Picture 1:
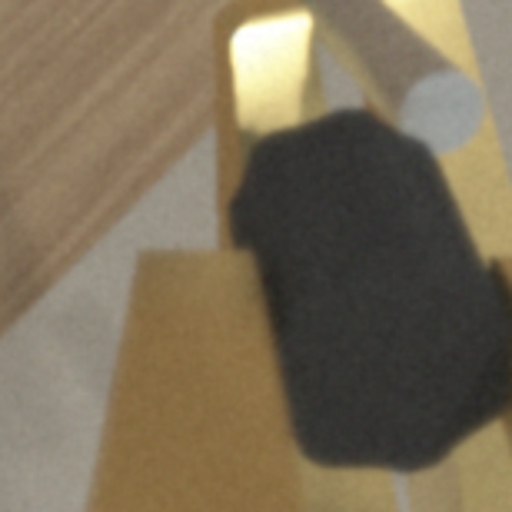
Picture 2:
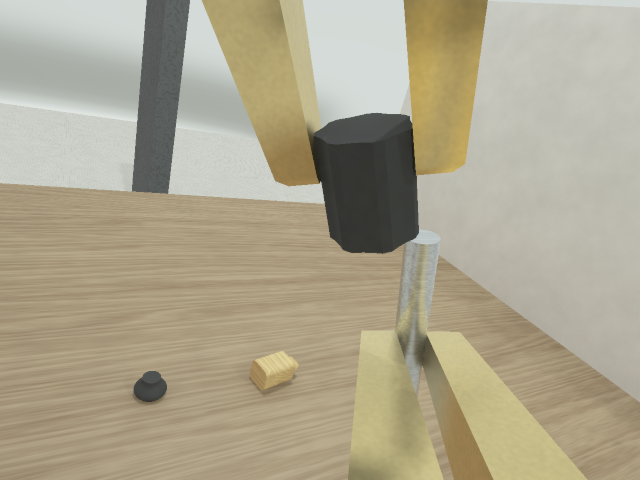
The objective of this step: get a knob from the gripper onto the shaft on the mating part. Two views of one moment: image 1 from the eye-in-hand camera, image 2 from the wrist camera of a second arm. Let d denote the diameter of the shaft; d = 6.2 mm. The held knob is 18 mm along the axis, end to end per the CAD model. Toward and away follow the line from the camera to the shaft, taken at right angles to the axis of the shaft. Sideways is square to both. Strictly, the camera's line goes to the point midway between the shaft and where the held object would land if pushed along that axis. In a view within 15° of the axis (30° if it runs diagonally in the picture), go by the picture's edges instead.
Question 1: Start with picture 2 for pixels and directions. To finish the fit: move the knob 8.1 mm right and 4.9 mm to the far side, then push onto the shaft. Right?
Not yet. Swing the knob's tail end 8 degrees right and 7 degrees to the far side, pivoting on its leading end. Then make that move, and slide it straight on.

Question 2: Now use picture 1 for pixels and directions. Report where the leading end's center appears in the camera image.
(335, 200)

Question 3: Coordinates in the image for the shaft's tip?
(442, 113)

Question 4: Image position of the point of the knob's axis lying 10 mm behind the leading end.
(363, 292)

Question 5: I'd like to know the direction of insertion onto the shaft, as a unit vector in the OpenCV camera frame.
[-0.17, -0.28, 0.94]

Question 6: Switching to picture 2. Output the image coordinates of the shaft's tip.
(422, 236)

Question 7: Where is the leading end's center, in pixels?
(374, 231)

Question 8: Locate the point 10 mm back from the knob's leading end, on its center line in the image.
(368, 175)

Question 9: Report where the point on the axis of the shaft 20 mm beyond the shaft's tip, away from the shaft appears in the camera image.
(437, 119)

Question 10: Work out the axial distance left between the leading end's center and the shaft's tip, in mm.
2.3

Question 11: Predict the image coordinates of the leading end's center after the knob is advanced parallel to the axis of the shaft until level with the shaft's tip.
(373, 243)

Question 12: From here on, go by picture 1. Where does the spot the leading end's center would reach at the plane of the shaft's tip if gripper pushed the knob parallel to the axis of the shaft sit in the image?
(324, 185)
